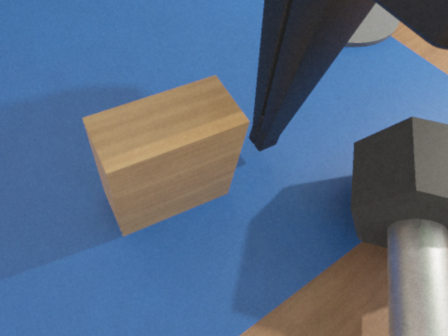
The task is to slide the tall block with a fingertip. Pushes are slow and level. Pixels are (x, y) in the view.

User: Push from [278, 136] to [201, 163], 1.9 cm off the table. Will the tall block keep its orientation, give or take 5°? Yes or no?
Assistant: Yes
